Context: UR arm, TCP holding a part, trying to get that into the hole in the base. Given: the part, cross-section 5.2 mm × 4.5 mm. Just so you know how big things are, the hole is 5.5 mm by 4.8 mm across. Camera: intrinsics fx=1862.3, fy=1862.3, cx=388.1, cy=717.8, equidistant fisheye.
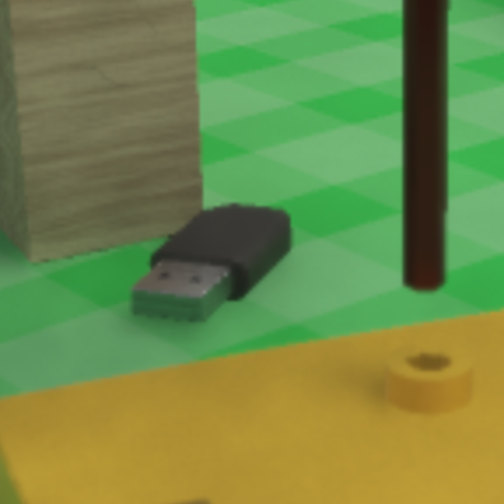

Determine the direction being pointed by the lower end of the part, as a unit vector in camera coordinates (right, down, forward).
[0.00, 0.82, 0.57]
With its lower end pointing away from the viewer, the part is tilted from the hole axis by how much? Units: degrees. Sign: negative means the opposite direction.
-2
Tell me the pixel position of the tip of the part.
x=424, y=285
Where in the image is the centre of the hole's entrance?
x=429, y=360
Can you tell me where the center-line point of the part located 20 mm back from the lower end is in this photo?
x=425, y=121
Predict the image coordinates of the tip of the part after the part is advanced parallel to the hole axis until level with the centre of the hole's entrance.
x=423, y=359
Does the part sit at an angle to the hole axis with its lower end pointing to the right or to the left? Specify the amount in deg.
0 degrees
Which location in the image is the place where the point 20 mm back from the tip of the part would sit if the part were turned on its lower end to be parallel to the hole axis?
x=426, y=123
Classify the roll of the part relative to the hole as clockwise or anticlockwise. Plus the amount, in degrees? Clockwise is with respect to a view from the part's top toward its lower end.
Hard to tell from this view: probably between 2 degrees clockwise and 35 degrees anticlockwise. A closer look or another angle would help.
